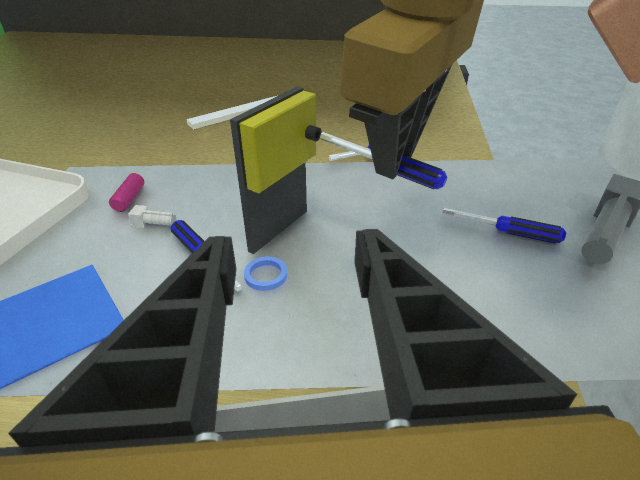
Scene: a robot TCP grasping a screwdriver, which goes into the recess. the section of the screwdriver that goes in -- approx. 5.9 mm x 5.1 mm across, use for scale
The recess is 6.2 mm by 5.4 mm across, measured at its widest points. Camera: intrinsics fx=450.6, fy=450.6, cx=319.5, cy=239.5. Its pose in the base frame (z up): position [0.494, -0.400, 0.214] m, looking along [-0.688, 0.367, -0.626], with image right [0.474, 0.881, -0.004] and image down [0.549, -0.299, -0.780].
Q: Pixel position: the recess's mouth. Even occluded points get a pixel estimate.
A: (317, 134)

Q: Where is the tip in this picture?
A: (321, 135)

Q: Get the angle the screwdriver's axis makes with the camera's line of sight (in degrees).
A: 64

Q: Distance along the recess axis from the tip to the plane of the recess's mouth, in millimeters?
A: 1.9 mm

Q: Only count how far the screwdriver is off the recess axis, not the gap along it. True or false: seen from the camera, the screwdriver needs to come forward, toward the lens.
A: True

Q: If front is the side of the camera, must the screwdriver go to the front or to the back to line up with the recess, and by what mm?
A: To the front, 2.9 mm.

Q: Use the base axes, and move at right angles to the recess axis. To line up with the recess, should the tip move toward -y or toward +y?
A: -y

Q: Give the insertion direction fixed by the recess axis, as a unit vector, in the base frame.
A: [-0.89, -0.45, 0.00]

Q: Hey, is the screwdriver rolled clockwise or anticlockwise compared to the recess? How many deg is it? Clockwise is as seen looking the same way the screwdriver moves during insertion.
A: Hard to tell from this view: probably between 27° clockwise and 29° anticlockwise. A closer look or another angle would help.

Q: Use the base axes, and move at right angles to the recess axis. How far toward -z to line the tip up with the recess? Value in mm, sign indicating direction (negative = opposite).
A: -1.4

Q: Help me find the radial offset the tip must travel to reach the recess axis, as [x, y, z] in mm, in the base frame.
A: [1.1, -2.3, 1.4]

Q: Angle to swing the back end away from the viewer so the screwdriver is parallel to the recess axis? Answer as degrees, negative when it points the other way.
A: -6

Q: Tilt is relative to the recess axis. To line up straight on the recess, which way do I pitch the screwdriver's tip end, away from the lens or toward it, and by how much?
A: Away from the lens, 6°
